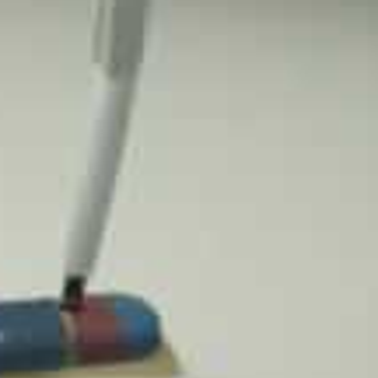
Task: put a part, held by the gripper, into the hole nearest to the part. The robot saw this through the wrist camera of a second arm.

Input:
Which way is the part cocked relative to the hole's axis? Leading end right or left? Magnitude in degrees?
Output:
13° left
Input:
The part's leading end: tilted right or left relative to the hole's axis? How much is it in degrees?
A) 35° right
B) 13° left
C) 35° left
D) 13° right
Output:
B
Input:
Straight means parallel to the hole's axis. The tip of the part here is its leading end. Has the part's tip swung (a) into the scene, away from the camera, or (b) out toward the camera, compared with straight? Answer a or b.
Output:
b
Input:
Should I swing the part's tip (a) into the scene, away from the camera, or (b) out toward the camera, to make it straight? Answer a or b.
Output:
a
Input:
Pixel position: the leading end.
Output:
(71, 297)
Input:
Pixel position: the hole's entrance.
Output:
(72, 307)
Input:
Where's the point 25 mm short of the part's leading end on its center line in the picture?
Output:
(93, 198)
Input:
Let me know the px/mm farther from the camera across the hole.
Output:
1.6
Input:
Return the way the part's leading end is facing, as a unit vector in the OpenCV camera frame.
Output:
[-0.22, 0.95, 0.22]
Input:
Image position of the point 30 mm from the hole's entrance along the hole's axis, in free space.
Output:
(69, 191)
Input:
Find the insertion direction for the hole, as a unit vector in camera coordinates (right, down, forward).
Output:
[0.00, 0.90, 0.45]
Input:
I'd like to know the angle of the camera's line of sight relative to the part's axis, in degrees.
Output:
80
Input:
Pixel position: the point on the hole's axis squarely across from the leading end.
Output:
(71, 297)
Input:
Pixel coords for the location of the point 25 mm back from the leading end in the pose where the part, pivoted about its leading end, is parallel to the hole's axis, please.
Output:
(69, 200)
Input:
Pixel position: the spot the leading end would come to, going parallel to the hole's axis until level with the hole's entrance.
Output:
(72, 307)
